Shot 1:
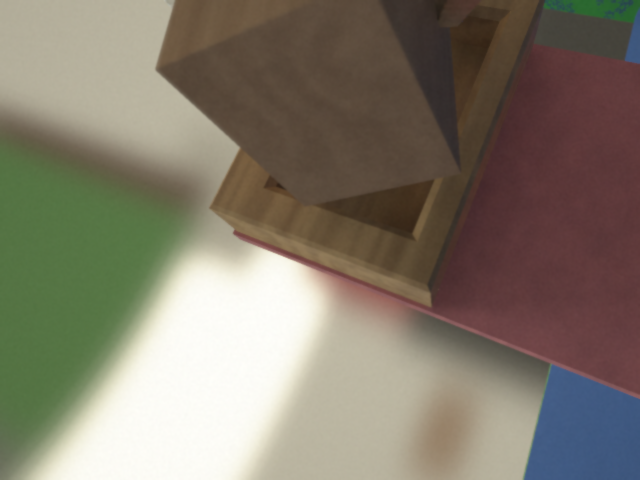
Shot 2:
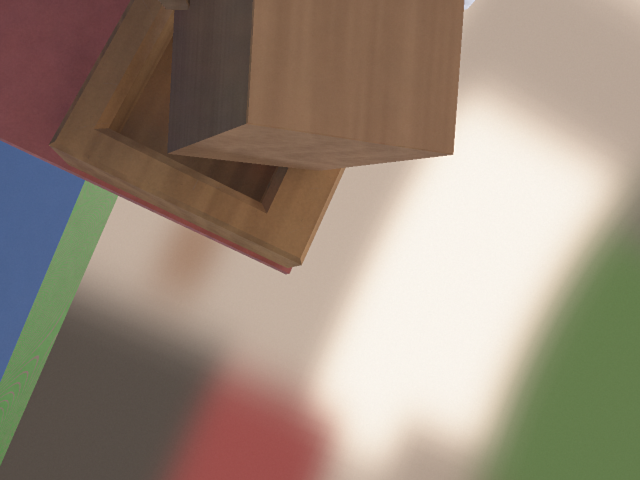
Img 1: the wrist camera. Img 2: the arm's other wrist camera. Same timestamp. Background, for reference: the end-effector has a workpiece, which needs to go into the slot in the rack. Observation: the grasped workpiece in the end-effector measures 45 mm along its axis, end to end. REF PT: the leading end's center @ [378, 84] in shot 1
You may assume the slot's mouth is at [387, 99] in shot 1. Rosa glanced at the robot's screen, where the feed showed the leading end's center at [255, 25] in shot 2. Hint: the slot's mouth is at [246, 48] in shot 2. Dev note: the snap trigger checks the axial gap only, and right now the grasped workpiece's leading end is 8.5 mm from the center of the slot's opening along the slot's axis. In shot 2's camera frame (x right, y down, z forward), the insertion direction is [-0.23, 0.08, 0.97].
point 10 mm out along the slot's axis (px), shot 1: [382, 74]
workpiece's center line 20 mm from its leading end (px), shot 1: [341, 18]
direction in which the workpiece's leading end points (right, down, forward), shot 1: [0.47, 0.41, 0.78]
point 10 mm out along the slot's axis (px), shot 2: [250, 27]
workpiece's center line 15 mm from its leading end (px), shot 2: [284, 2]
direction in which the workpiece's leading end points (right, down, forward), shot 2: [-0.47, -0.06, 0.88]
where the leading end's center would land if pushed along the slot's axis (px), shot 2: [251, 43]
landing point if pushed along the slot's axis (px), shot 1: [382, 104]

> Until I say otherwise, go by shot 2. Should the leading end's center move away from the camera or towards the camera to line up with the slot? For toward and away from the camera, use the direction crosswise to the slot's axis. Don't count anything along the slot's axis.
towards

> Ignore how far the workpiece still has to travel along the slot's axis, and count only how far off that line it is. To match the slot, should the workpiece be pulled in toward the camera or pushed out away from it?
Pulled in

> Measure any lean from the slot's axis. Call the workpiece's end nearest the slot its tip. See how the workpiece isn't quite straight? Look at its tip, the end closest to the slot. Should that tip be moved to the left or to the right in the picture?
Right

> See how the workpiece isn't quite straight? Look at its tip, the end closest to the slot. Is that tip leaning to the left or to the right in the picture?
Left

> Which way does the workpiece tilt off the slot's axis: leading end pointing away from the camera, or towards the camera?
away

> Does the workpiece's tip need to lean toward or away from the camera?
It needs to lean toward the camera.

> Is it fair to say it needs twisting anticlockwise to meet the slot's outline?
No

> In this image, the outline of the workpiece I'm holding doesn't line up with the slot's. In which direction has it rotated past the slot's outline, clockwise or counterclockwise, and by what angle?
Counterclockwise, 24°.

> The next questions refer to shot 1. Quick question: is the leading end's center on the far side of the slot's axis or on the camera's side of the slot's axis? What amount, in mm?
camera's side, 1.2 mm
